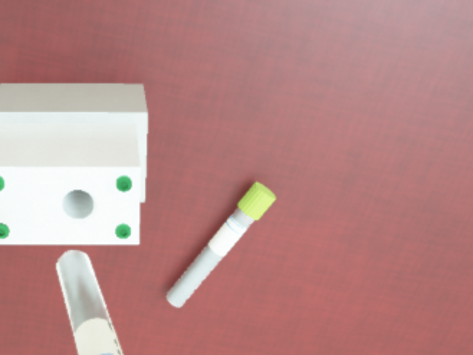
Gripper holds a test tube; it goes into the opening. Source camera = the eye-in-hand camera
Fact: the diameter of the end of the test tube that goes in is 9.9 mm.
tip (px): (72, 263)
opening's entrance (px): (77, 206)
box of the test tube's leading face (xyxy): [58, 250, 87, 276]
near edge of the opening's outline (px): (79, 191)
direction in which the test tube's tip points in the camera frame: [-0.21, -0.53, 0.82]
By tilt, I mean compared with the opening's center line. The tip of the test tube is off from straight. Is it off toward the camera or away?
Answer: away
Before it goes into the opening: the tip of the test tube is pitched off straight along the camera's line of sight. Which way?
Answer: Away from the lens
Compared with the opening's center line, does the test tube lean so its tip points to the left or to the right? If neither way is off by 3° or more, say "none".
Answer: left
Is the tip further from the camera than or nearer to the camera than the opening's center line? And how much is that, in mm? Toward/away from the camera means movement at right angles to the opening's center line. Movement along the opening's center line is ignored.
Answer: further, 0.8 mm
